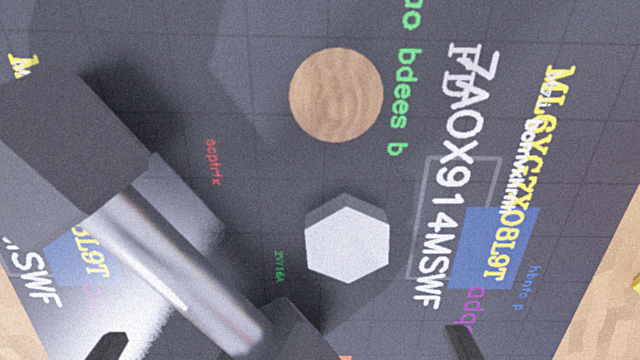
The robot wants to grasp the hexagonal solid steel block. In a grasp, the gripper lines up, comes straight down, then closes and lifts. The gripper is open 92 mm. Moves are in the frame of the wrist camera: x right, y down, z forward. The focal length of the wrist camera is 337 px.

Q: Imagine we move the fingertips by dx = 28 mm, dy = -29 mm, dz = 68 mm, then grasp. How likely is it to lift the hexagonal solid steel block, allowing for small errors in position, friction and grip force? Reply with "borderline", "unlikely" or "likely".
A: borderline

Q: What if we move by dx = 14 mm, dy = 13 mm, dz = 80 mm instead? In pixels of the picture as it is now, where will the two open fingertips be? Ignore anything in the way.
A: (240, 289) and (414, 286)

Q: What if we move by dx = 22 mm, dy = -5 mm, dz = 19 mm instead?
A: (221, 294) and (485, 289)
